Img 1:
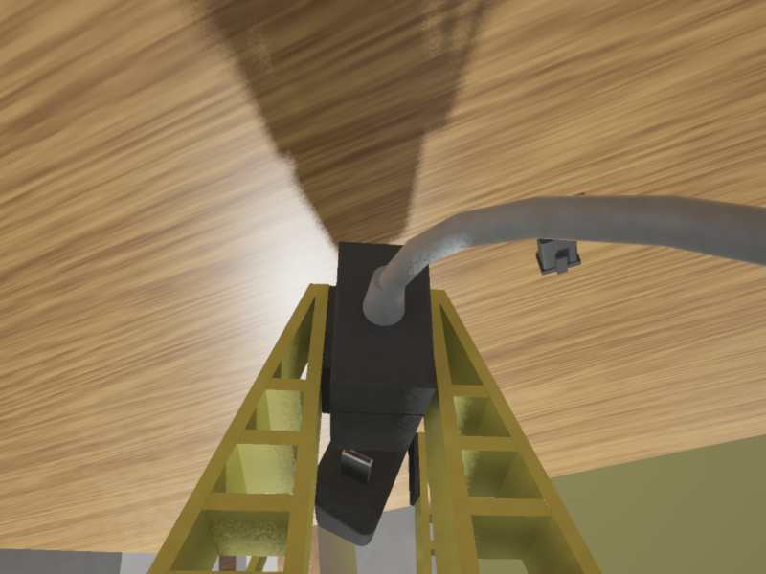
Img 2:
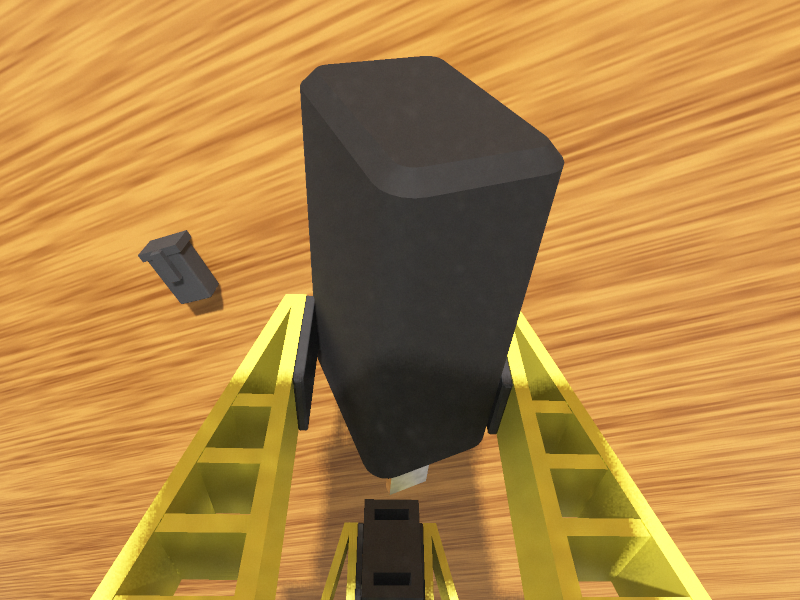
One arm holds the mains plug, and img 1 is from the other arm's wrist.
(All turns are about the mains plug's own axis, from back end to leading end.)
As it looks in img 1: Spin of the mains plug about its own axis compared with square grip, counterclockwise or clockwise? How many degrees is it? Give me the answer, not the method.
clockwise, 23°

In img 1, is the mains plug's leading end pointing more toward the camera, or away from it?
toward

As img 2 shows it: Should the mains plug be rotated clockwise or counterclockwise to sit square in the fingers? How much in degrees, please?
clockwise, 23°
